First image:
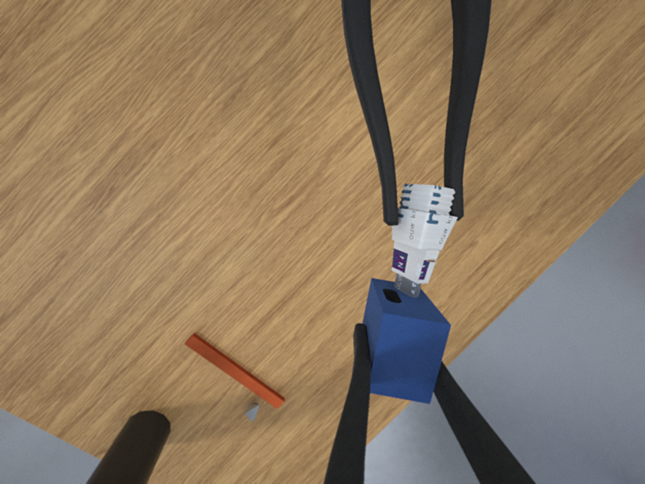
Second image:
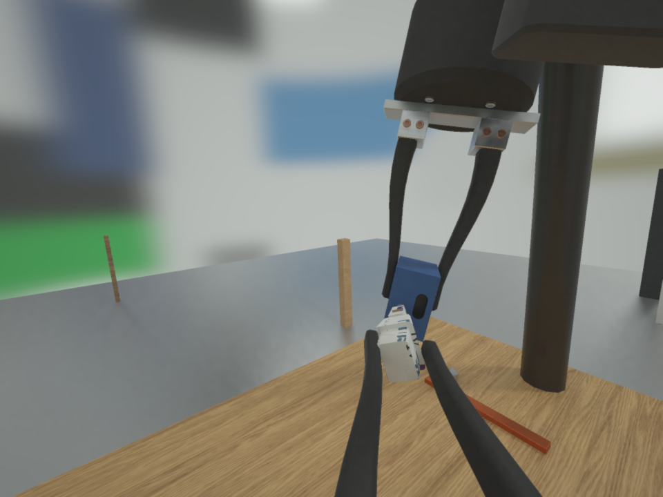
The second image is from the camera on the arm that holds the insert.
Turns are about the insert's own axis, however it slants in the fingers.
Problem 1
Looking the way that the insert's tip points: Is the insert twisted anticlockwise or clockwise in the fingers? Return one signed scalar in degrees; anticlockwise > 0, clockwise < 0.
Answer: 28.3
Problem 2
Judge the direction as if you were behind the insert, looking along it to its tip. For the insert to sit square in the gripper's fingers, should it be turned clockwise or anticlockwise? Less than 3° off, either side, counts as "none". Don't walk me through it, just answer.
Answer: Clockwise
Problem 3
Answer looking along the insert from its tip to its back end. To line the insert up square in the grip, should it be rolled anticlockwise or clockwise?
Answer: Anticlockwise
